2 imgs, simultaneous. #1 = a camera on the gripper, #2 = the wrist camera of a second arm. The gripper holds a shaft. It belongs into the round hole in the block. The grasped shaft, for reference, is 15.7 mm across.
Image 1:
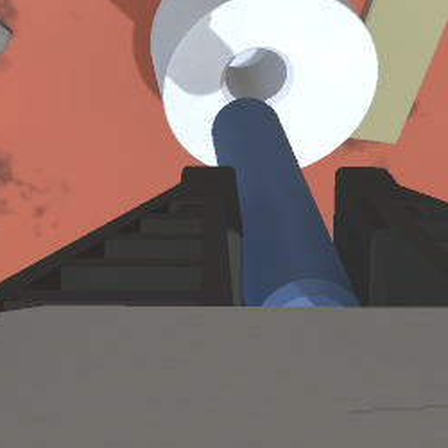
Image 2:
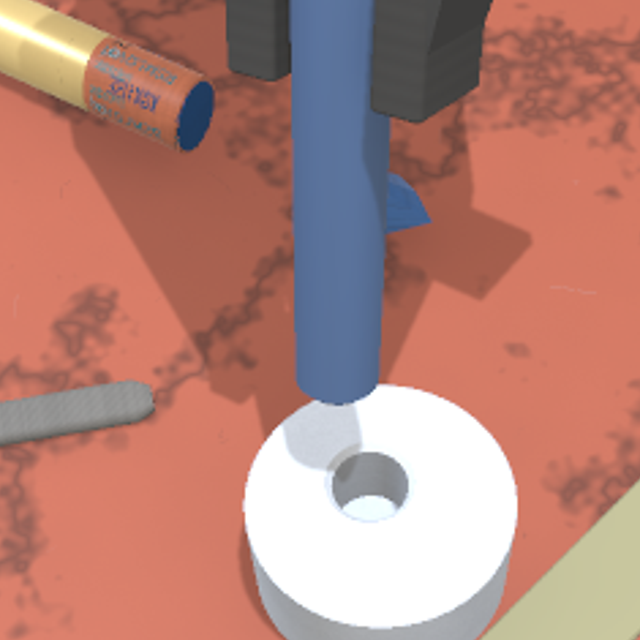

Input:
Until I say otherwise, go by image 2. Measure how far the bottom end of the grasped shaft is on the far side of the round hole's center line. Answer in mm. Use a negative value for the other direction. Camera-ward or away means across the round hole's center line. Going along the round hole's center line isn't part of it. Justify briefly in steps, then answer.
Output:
Image 2: tip at (337, 383), round hole at (370, 481)
Image 1: tip at (245, 129), round hole at (257, 79)
Let g be the gap along the axis, d the offset away from image 2's camera, and s the offset to the right in image 2
s ≈ -5.7 mm
In image 2 it looks 18.3 mm out along the axis: 0.5 g + 0.86 d + 0.02 s = 18.3
In image 1 it looks 9.4 mm out along the axis: 0.55 g - 0.82 d - 0.15 s = 9.4
Solving: g = 25.4 mm, d = 6.6 mm
So: 6.6

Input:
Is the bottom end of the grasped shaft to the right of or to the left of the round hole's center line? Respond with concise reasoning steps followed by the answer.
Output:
Tip at (337, 383), round hole at (370, 481)
Gap along the axis ≈ 25.3 mm
Pushed straight in, it lands at (341, 454)
Its miss has a component of 27.5 px to the left
Scale that way ≈ 4.87 px/mm
Offset = 27.5 / 4.87 = 5.6 mm
So: Left

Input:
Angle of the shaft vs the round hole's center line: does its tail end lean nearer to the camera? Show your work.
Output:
Tip at (337, 383)
50 mm back along its center line: (341, 130)
If it were straight, that would be at (326, 196)
The difference has a component of 76.5 px further from the camera
At about 5.13 px/mm, that's 76.5 / 5.13 = 14.9 mm
Its tail end leans asin(14.9 / 50) = 17° that way, so its tip points nearer to the camera
So: No

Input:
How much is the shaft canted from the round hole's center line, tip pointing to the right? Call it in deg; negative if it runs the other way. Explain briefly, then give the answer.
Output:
Tip at (337, 383)
50 mm back along its center line: (341, 130)
If it were straight, that would be at (326, 196)
The difference has a component of 17.6 px to the right
At about 6.36 px/mm, that's 17.6 / 6.36 = 2.8 mm
Its tail end leans asin(2.8 / 50) = 3° that way, so its tip points to the left
So: -3
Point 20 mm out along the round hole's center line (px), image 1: (275, 123)
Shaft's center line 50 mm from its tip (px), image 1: (272, 214)
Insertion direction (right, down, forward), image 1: [-0.20, -0.51, 0.84]
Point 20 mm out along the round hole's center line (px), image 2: (368, 428)
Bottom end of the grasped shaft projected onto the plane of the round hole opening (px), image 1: (225, 72)
